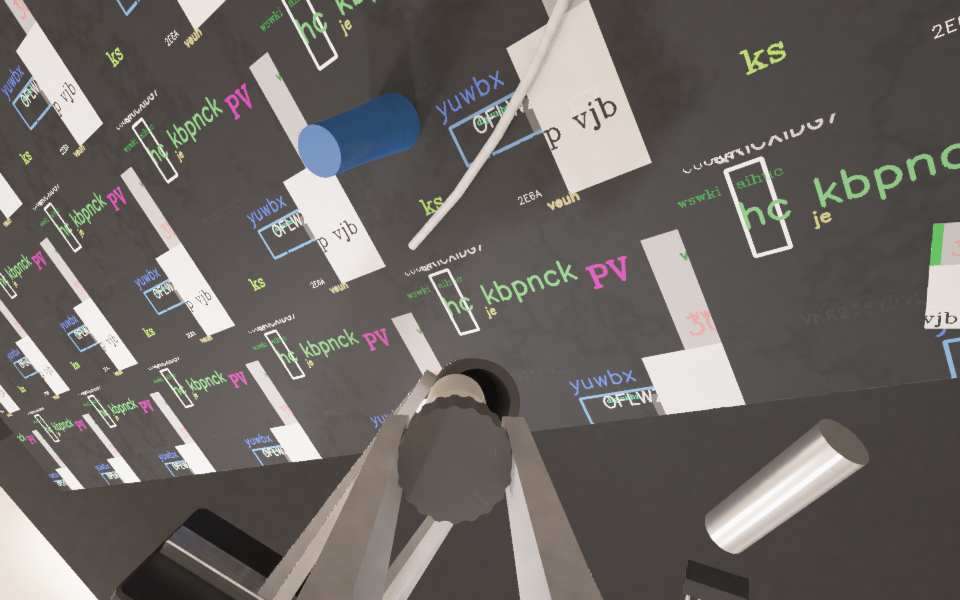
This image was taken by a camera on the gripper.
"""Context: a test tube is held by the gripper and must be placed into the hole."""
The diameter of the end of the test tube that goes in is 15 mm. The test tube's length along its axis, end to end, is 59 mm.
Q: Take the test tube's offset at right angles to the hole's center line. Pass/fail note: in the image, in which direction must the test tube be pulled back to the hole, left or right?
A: Right
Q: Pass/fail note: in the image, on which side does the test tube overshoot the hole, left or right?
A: Left
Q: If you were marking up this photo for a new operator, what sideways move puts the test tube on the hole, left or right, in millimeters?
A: Right, 6 mm
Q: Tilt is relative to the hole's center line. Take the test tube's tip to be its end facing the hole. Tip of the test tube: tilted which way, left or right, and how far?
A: 4° to the right
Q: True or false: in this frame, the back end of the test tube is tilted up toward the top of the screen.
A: False
